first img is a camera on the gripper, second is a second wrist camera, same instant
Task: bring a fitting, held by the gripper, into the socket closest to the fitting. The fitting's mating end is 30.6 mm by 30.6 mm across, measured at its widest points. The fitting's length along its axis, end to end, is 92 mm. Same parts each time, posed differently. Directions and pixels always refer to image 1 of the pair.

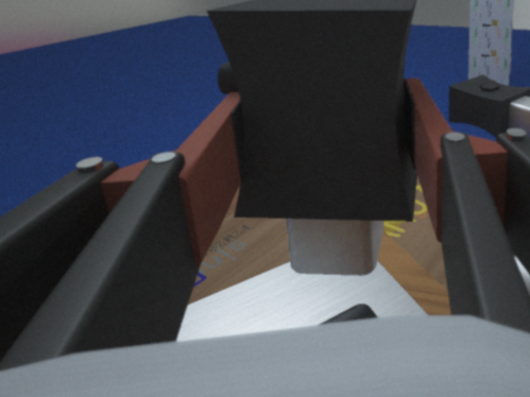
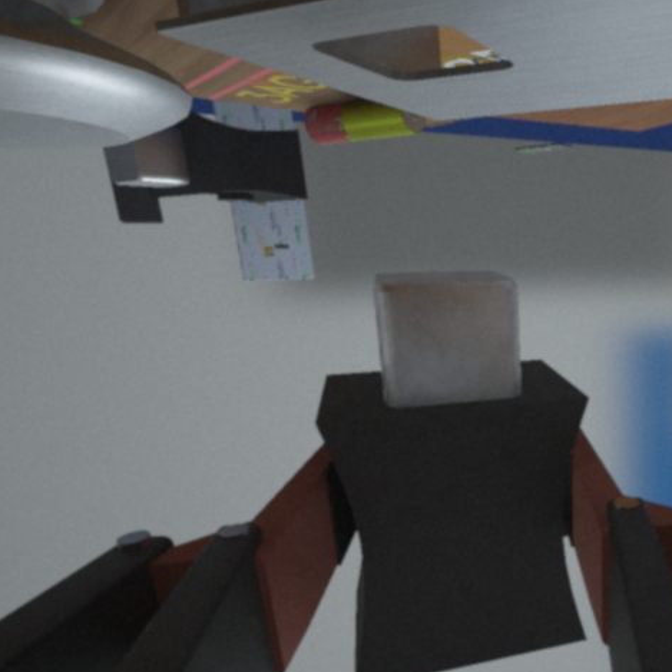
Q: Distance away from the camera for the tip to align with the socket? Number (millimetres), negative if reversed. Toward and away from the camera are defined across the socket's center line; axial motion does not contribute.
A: -2
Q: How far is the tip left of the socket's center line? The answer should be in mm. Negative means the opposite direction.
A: 1
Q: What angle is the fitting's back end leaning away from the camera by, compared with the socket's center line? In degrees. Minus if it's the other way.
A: 1.7
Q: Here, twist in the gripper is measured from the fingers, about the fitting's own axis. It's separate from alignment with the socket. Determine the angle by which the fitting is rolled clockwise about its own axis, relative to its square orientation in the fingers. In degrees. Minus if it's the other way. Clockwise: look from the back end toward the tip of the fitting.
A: 10.6
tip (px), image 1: [340, 248]
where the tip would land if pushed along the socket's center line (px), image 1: [347, 338]

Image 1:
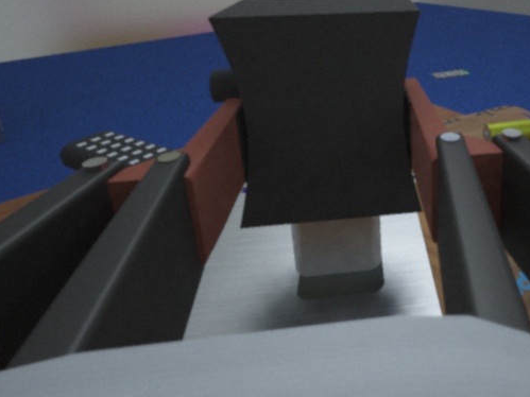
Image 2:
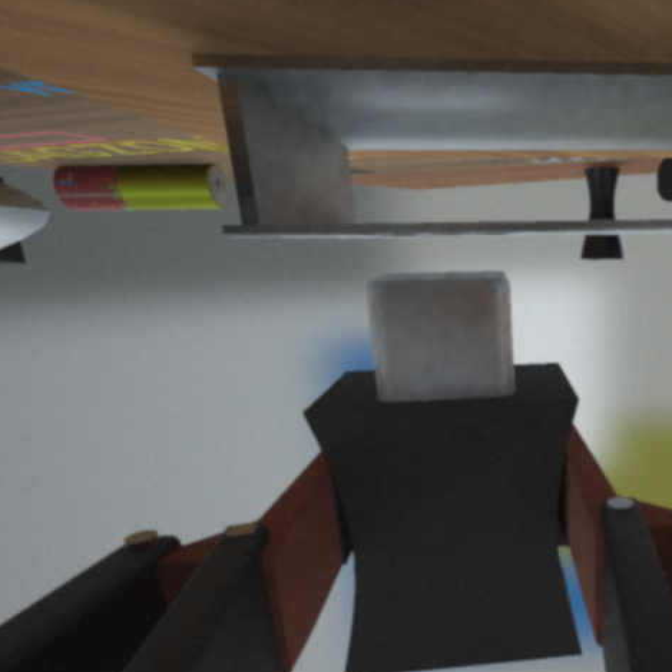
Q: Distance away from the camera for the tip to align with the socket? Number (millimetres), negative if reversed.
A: 0
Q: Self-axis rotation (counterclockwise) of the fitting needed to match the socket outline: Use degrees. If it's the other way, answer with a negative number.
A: 0.0
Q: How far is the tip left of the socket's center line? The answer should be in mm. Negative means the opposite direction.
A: 0
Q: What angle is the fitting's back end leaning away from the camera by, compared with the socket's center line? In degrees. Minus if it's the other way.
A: 0.0
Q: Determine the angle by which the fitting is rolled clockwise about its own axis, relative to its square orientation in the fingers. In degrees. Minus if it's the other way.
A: 0.0
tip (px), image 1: [340, 246]
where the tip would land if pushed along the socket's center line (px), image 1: [341, 265]

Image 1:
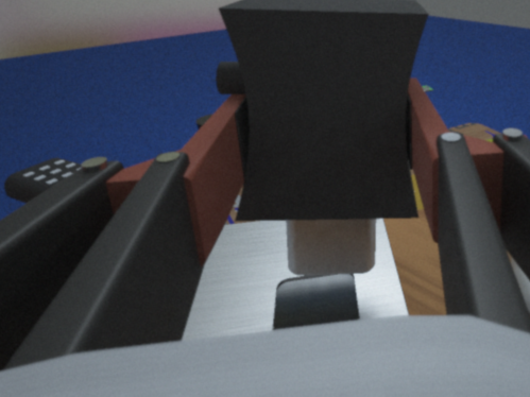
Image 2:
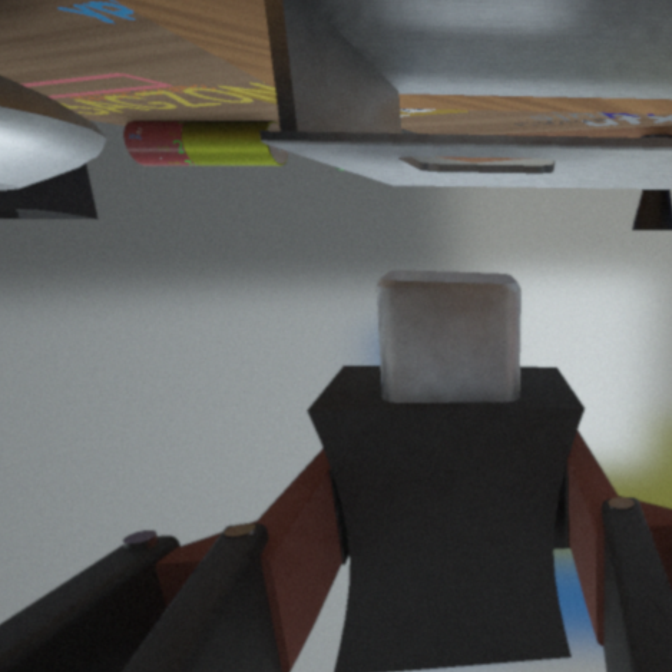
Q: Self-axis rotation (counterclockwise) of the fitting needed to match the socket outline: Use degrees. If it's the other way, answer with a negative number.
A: 7.5
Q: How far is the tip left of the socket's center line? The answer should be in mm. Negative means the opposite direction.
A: -8
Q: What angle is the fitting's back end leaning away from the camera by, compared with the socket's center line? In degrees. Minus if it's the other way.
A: 0.5
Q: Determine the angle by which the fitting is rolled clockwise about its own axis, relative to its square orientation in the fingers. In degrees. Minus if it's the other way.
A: 2.4
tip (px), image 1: [334, 248]
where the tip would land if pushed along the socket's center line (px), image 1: [337, 299]

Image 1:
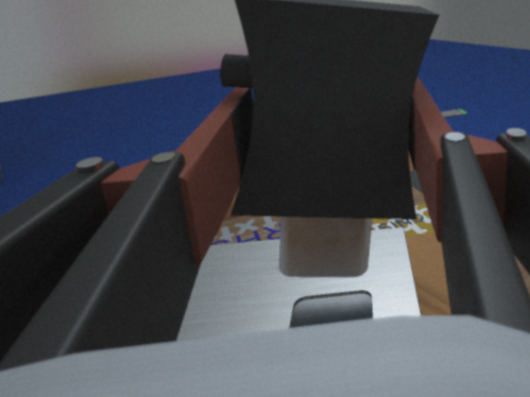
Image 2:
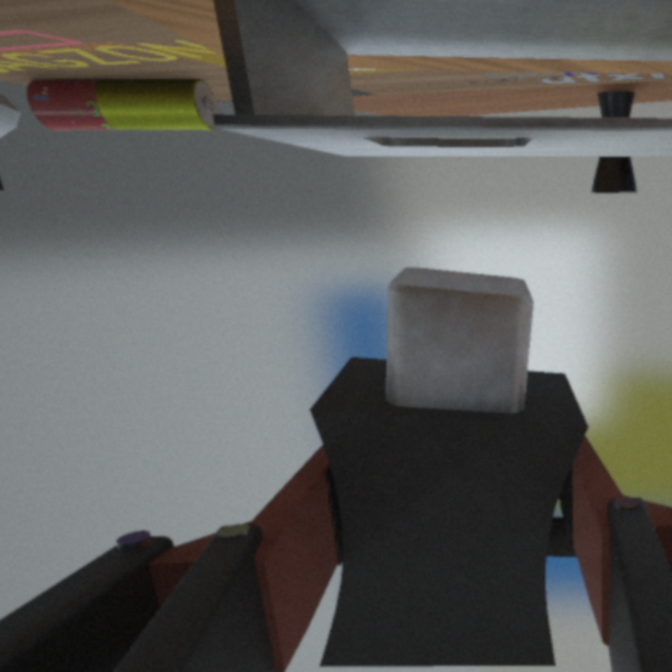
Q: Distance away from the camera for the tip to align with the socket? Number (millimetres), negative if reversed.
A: -2
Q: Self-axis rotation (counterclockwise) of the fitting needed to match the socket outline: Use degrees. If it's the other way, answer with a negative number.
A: 0.0
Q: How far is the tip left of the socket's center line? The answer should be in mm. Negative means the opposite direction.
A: 0
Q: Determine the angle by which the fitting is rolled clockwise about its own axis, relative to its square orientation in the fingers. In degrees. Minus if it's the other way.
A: 0.0
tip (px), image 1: [325, 251]
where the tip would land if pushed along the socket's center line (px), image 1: [330, 317]

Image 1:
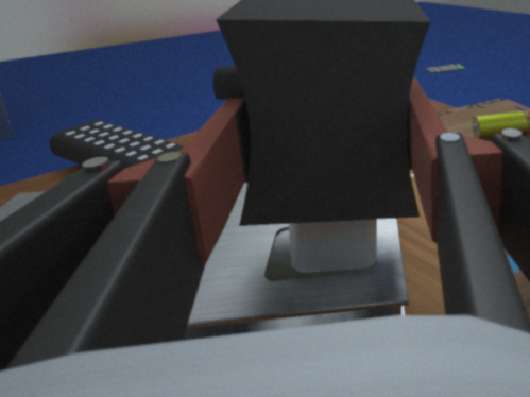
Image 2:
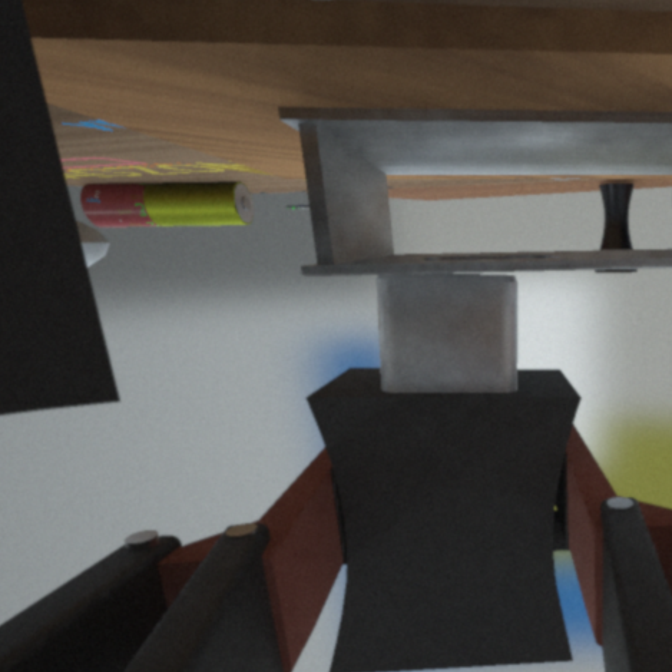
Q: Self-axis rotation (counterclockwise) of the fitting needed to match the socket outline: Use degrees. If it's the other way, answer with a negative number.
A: -0.8
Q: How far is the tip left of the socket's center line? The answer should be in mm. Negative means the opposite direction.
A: -9
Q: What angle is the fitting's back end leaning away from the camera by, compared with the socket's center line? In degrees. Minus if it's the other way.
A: -3.3
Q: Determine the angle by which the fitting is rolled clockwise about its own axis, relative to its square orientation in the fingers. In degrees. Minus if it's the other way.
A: 0.1
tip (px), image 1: [335, 242]
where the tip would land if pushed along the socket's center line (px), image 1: [335, 245]

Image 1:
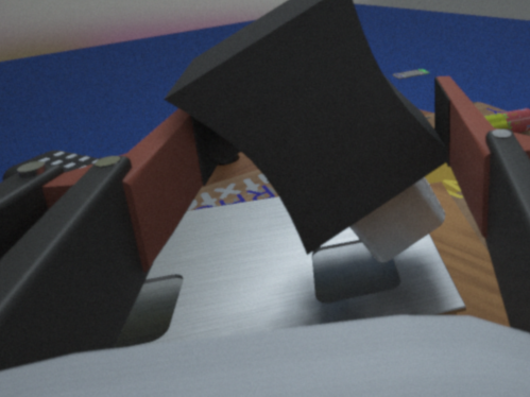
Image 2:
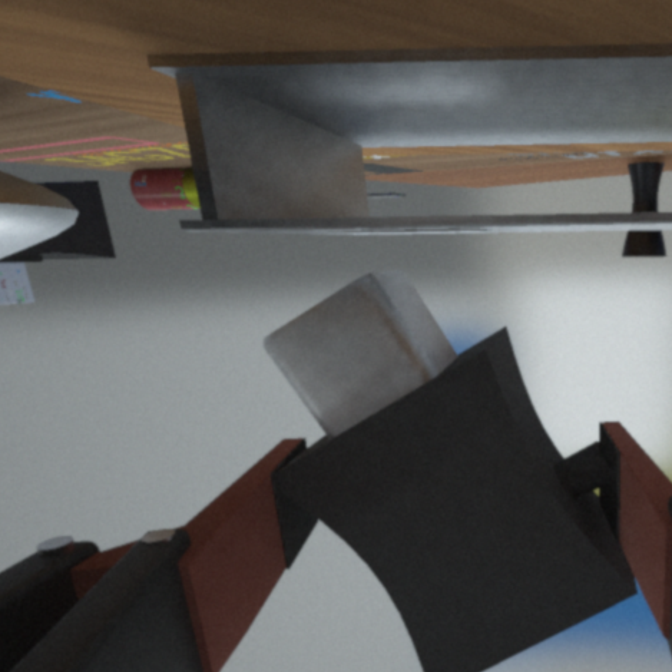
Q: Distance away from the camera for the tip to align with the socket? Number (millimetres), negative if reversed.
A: -5
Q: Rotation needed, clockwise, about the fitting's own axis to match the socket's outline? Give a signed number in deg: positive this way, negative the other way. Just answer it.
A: -0.9
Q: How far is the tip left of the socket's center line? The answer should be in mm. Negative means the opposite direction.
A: -21
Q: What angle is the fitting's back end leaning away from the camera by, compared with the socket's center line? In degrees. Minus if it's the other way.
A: -6.4
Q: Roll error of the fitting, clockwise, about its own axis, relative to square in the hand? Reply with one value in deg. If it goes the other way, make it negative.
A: -8.6
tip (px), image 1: [405, 219]
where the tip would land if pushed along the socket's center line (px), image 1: [405, 253]
